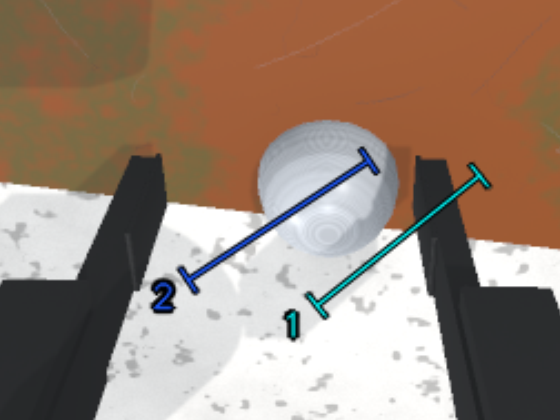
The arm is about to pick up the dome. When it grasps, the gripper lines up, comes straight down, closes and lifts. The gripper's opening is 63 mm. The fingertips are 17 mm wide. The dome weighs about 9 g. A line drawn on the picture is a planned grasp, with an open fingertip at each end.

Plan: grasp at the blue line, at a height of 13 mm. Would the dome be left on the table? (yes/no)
yes
